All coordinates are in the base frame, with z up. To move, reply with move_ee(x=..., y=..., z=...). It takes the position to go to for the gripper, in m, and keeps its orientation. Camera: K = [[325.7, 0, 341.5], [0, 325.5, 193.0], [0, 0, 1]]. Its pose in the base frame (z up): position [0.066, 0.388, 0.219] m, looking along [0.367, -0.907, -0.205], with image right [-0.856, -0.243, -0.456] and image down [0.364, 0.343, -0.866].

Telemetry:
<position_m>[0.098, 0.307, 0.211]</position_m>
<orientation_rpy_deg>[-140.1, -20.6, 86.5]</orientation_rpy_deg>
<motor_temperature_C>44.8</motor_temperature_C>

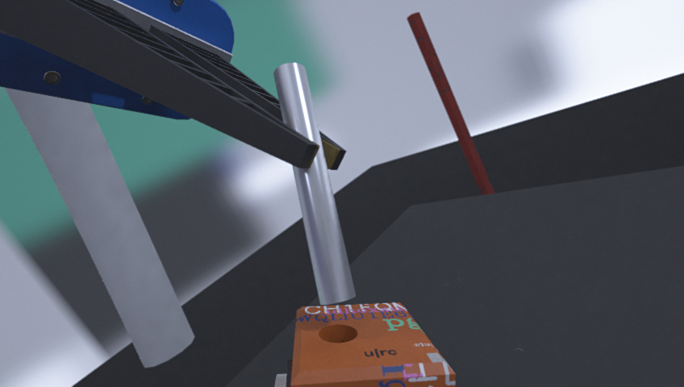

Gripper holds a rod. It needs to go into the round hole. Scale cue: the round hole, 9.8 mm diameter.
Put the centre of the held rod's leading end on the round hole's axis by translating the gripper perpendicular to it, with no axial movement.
move_ee(x=0.098, y=0.308, z=0.211)
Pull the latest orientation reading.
[-140.1, -20.6, 86.5]
